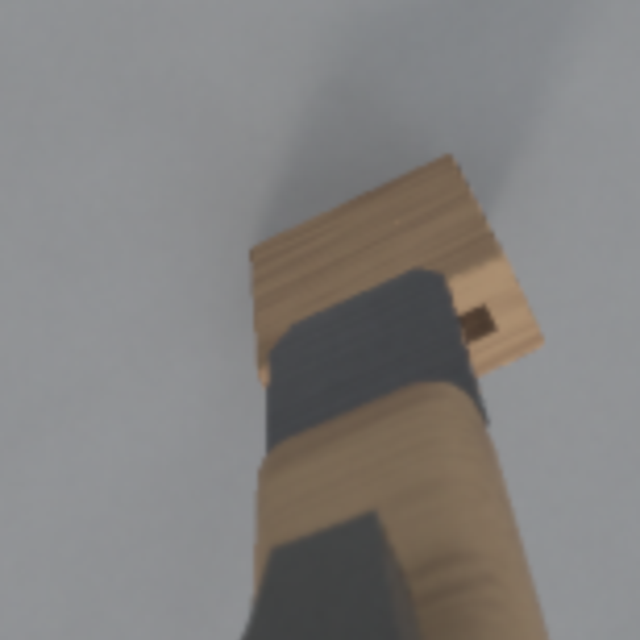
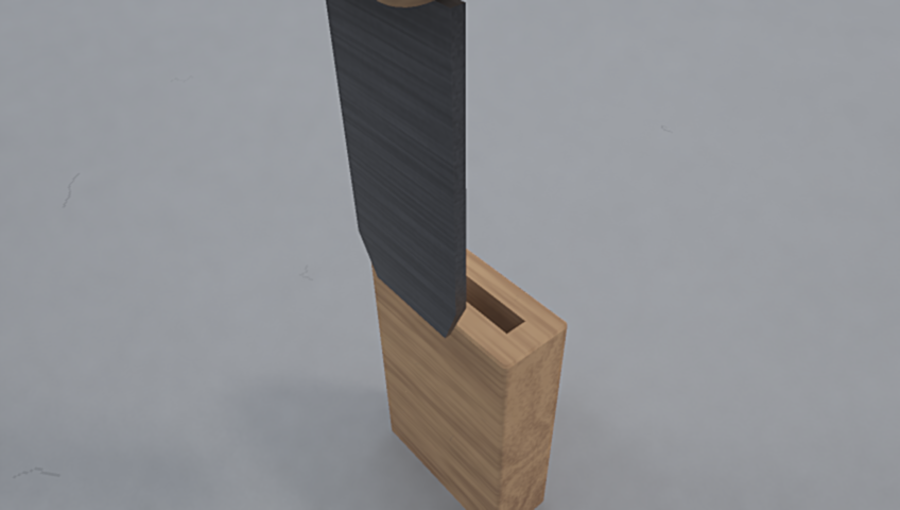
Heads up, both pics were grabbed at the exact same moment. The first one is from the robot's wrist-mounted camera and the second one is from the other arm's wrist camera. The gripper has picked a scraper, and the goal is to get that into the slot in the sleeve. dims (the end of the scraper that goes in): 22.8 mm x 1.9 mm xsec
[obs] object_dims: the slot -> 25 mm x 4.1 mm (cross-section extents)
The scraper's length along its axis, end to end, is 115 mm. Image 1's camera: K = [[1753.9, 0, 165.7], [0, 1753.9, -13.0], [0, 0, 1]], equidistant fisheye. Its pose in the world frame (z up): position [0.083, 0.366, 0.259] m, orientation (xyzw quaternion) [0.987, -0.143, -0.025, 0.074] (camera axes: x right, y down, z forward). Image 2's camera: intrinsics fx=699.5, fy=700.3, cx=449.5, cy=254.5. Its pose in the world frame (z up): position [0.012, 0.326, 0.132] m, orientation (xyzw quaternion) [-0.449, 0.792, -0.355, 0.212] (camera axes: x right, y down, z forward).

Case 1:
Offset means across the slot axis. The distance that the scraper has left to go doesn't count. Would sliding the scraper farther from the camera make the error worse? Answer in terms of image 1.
No
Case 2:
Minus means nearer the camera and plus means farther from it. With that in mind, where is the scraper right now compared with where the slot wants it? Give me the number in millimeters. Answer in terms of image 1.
-11.0 mm
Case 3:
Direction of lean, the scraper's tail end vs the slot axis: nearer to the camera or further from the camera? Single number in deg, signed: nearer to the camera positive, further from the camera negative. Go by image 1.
1
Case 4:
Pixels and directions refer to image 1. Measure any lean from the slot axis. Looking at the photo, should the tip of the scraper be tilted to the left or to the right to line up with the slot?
To the left.
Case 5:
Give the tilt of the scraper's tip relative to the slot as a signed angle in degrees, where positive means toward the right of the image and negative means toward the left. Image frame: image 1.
+2°
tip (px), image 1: (355, 298)
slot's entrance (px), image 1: (402, 359)
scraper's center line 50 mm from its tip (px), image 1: (376, 464)
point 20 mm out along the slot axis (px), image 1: (419, 420)
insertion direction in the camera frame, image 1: [0.03, -0.15, 0.99]
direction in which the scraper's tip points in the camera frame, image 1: [0.06, -0.14, 0.99]
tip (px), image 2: (412, 304)
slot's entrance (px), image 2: (463, 285)
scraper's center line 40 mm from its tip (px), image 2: (392, 63)
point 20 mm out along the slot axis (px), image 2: (462, 186)
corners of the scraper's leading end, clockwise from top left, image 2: (377, 277), (382, 274), (450, 335), (445, 338)
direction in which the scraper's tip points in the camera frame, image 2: [0.02, 0.73, 0.69]
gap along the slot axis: 4.3 mm
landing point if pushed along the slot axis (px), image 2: (413, 324)
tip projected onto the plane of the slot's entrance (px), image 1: (353, 287)
